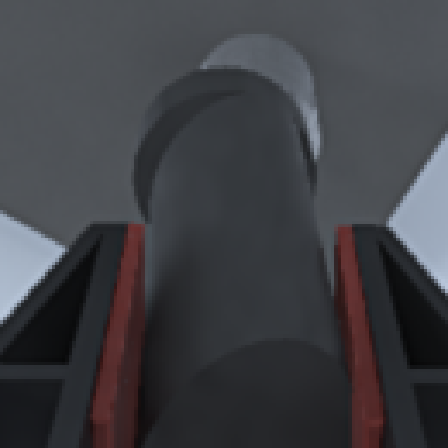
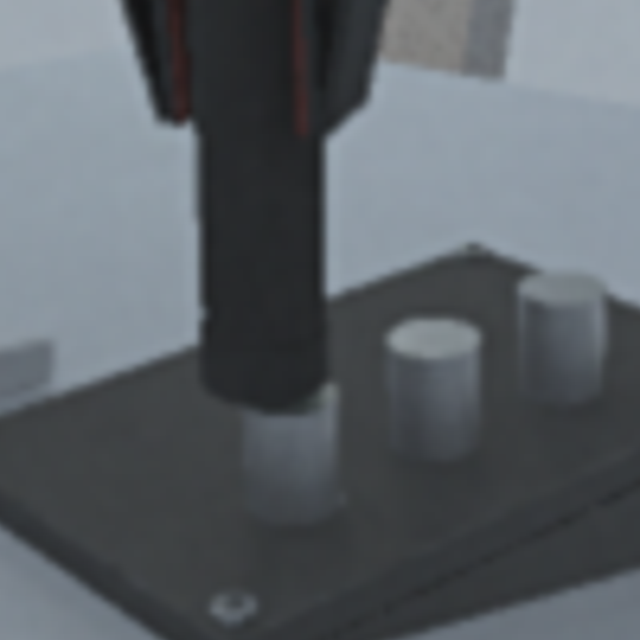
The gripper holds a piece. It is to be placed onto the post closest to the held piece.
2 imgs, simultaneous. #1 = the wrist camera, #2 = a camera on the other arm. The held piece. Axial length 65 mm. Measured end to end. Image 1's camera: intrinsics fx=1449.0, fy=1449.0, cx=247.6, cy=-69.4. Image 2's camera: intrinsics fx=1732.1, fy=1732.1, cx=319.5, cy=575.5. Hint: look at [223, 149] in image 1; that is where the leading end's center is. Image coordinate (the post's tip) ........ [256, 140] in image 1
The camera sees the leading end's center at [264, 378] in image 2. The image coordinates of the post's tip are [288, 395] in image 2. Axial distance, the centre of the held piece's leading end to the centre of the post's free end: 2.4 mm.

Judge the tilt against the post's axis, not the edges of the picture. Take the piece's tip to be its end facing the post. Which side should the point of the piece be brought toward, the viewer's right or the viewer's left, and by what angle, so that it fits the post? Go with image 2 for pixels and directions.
The viewer's right, 2°
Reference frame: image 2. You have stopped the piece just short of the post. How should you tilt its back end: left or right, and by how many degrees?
Left, 2°
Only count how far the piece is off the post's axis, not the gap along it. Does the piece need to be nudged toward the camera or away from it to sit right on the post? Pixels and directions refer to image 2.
Toward it
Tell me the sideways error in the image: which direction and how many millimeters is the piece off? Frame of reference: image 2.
Left, 3.7 mm
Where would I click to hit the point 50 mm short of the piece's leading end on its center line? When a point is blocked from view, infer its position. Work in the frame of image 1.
[237, 360]
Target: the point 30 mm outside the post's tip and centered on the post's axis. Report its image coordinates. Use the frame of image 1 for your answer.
[258, 246]
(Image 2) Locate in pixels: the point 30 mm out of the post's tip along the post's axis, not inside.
[280, 213]
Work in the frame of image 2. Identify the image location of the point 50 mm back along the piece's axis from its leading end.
[259, 62]
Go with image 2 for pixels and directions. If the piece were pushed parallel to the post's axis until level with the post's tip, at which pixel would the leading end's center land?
[265, 392]
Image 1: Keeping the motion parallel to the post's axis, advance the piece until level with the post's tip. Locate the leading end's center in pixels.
[223, 141]
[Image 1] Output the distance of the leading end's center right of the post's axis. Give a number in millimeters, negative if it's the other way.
-3.9
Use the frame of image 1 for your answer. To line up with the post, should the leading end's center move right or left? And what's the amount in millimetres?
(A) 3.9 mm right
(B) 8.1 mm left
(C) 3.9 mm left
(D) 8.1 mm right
A
